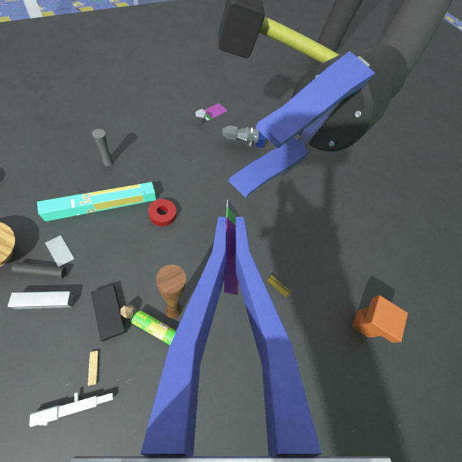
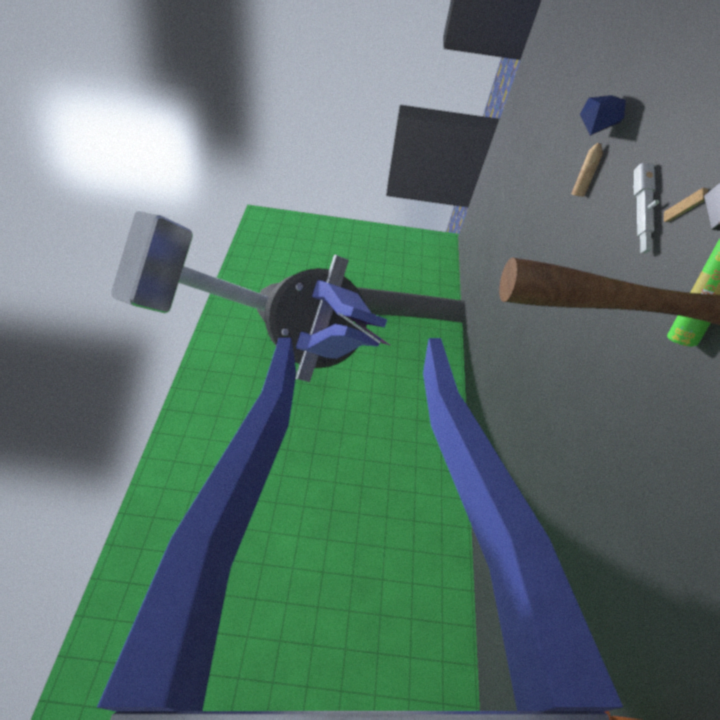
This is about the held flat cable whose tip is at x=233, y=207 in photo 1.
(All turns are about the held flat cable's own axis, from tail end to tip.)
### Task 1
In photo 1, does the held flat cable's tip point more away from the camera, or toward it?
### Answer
Away
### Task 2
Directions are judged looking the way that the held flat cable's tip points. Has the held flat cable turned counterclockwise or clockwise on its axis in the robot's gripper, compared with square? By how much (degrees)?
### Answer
Counterclockwise, 17.7 degrees
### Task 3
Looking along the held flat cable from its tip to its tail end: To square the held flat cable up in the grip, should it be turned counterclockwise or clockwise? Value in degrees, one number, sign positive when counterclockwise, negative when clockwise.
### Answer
17.7
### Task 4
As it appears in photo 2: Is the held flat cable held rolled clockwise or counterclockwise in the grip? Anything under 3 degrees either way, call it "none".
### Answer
Clockwise
